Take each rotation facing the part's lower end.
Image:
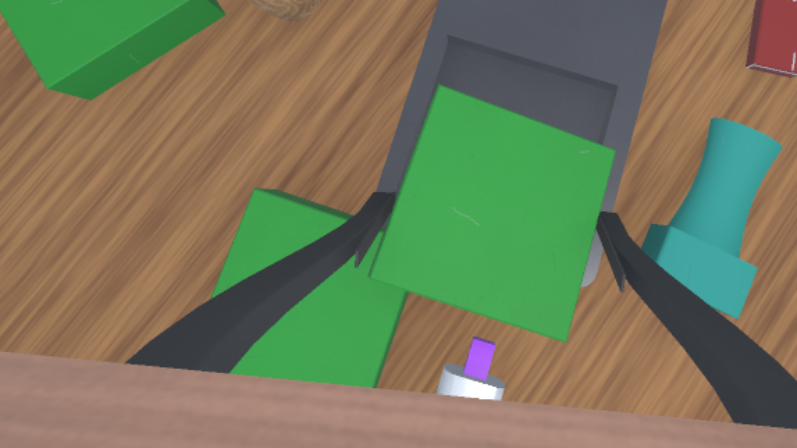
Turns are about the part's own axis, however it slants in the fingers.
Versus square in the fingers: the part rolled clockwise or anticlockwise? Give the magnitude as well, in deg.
Anticlockwise, 13°
